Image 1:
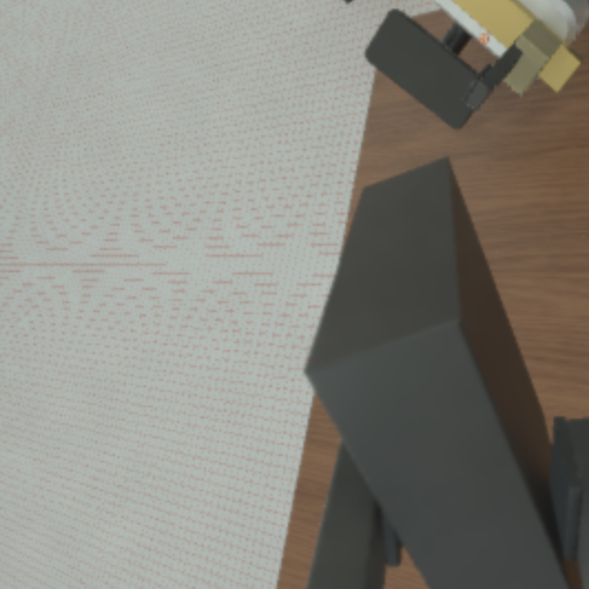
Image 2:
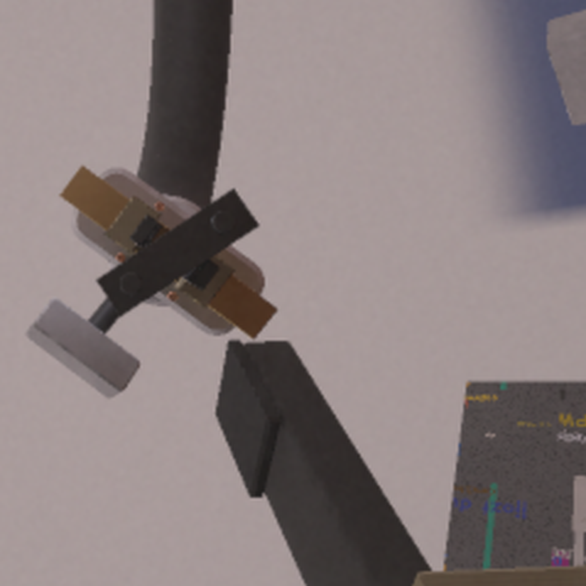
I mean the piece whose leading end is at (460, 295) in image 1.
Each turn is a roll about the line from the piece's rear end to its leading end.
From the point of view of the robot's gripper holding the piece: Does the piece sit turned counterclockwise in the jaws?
Yes
